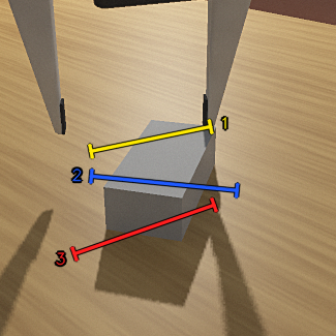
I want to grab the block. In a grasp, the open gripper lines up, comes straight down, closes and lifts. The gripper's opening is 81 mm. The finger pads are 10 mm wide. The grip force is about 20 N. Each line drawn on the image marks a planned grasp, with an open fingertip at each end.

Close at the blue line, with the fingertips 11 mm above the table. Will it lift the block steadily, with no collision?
Yes.
